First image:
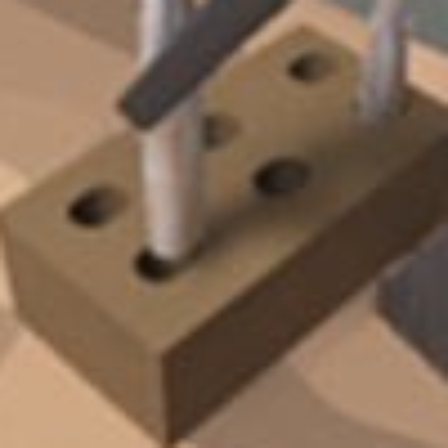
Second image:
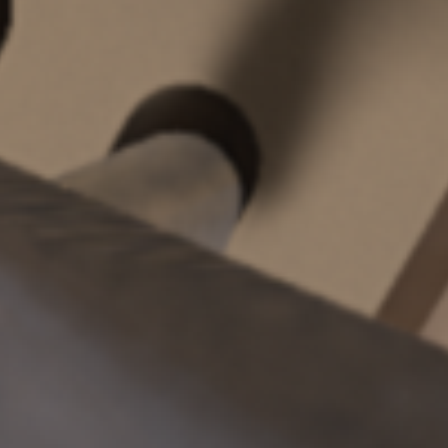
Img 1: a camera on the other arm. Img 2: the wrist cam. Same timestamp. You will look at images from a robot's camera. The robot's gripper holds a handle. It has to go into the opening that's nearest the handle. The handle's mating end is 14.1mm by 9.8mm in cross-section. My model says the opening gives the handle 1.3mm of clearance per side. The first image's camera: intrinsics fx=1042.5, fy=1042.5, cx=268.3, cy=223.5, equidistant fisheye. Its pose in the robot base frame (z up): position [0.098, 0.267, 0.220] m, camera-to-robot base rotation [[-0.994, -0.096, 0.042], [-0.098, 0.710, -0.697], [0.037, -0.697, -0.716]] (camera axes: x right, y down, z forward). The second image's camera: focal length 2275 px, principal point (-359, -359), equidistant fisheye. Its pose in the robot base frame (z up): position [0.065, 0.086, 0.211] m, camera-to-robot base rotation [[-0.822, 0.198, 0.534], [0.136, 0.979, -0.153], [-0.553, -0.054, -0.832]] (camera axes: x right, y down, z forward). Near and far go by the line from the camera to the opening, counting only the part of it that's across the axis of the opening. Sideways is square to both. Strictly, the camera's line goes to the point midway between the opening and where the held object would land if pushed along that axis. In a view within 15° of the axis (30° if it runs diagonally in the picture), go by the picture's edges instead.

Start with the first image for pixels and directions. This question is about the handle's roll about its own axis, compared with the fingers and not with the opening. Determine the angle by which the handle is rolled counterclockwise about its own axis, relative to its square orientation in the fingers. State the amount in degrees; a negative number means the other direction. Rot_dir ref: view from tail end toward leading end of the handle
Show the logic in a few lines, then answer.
Across its leading end, its midline runs from (166, 241) to (187, 252)
Square in the fingers, that would run from (165, 243) to (188, 251)
So it's rolled about 10° clockwise
Final answer: -10

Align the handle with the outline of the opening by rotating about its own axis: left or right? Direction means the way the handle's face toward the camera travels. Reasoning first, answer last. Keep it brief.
Across its leading end, its midline runs from (166, 241) to (187, 252)
Matched to the opening, that would run from (168, 240) to (186, 254)
So it's rolled about 10° right
Final answer: left

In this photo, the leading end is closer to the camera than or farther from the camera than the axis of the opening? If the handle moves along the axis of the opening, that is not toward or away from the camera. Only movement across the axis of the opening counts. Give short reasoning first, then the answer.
The first image: leading end at (177, 247), opening at (165, 258)
The second image: leading end at (187, 214), opening at (175, 182)
Let g be the gap along the axis, d the offset away from the first image's camera, and s the offset to the right in the first image
s ≈ 2.7 mm
In the first image it looks 2.5 mm out along the axis: 0.67 g + 0.74 d - 0.01 s = 2.5
In the second image it looks 2.7 mm across the axis (down is positive): -0.99 d + 0.11 s = 2.7
Solving: g = 6.5 mm, d = -2.4 mm
Final answer: closer
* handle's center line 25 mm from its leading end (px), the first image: (174, 165)
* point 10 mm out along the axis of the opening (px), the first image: (164, 228)
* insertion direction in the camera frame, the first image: [-0.04, 0.70, 0.72]
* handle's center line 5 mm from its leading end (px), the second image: (164, 225)
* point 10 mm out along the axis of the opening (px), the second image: (129, 203)
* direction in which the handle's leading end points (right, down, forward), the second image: [0.55, 0.05, 0.83]
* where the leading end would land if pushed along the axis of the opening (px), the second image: (214, 200)
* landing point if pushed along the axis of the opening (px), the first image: (177, 265)

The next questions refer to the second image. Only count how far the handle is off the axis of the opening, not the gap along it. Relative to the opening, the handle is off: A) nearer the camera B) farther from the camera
A

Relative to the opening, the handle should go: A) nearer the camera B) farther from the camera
B
